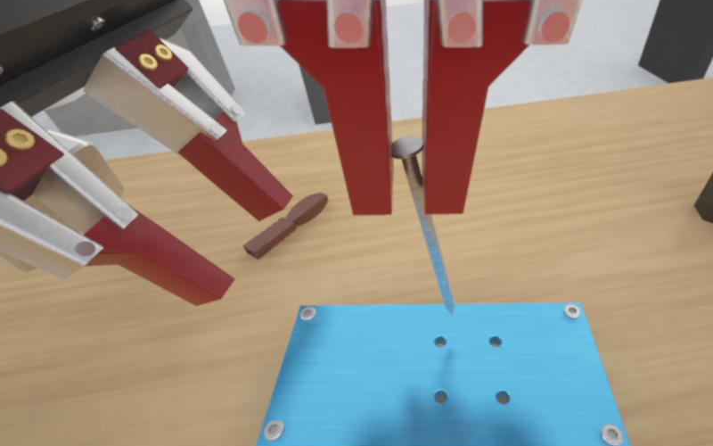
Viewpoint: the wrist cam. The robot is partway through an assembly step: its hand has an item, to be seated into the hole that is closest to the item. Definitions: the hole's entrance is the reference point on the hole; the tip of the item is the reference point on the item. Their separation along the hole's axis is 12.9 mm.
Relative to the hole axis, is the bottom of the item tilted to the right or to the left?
Right

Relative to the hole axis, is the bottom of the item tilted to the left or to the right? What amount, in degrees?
9° right

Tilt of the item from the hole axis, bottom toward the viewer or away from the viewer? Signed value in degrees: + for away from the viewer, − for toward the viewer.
1

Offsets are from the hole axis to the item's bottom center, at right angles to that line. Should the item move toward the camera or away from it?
toward

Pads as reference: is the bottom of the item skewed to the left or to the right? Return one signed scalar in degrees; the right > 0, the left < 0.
13

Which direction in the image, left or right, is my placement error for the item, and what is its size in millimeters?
Right, 5 mm

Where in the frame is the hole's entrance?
[440, 341]

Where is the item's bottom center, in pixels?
[452, 314]

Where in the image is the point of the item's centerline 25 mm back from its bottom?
[440, 273]

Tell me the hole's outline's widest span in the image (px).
12

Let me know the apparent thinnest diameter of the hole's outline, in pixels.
11

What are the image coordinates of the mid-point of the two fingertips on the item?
[407, 187]

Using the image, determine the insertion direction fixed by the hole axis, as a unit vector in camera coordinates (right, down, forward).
[0.06, 0.72, 0.69]

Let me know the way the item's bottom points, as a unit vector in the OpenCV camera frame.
[0.22, 0.70, 0.68]

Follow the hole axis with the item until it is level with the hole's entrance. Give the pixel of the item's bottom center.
[452, 332]

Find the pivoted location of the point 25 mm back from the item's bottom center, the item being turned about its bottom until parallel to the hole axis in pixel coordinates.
[452, 271]
